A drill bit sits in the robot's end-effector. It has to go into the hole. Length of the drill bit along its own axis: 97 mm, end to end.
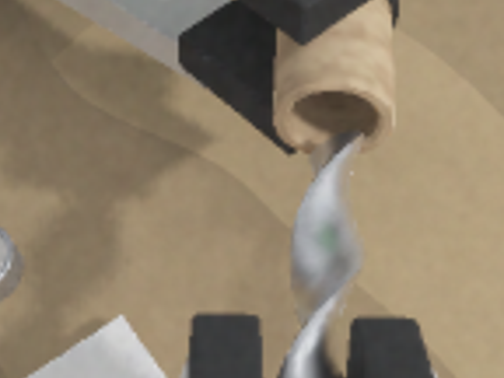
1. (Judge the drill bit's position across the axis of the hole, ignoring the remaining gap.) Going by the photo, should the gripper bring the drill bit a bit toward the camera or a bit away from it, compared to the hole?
A bit toward the camera, 4.3 mm.
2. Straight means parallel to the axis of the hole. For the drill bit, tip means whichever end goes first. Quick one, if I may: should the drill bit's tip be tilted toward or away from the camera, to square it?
Toward
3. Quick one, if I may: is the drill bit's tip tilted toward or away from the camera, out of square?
Away
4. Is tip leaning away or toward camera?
away
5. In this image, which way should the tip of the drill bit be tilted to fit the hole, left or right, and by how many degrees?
Left, 3 degrees
